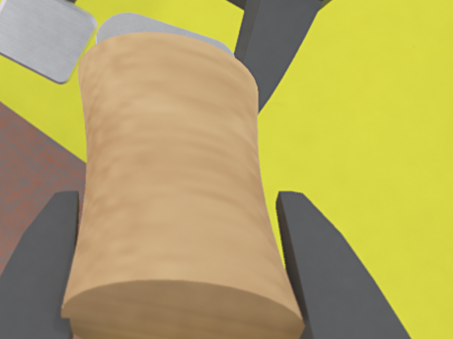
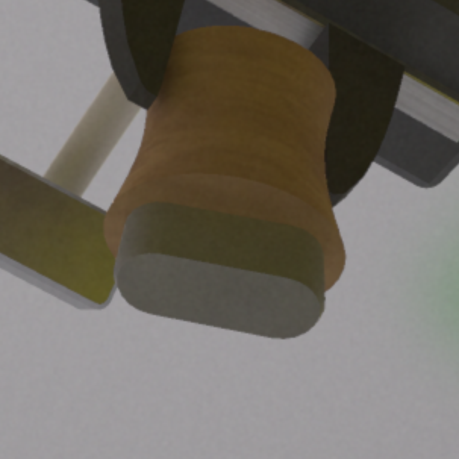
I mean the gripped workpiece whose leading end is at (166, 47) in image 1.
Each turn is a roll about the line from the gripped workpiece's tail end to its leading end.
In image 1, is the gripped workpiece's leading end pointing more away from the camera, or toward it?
Away
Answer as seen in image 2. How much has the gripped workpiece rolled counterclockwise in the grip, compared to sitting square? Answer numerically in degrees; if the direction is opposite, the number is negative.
22
